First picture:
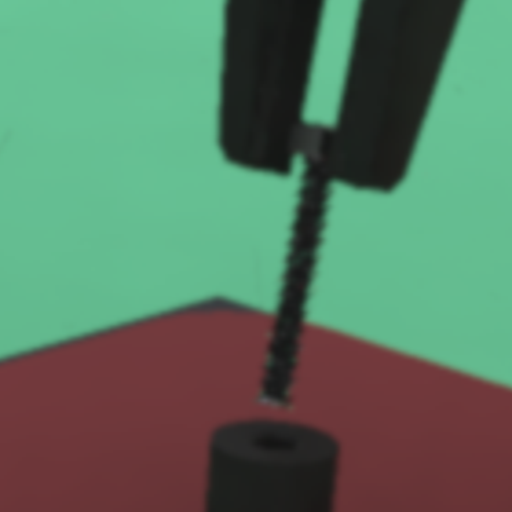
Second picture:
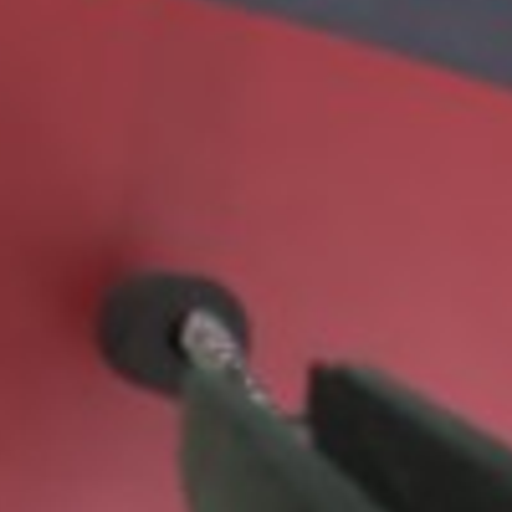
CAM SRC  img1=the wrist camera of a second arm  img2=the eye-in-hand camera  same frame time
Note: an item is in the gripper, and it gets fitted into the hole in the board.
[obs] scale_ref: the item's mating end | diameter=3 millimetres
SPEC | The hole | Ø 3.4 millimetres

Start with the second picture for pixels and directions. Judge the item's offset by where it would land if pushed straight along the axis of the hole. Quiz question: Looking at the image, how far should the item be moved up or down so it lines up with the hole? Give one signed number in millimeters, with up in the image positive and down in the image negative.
-0.7 mm
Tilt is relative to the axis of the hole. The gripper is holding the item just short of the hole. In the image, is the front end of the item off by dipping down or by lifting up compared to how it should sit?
up
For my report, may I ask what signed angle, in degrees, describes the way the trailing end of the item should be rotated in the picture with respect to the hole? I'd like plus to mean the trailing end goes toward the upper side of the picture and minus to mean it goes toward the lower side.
+20°
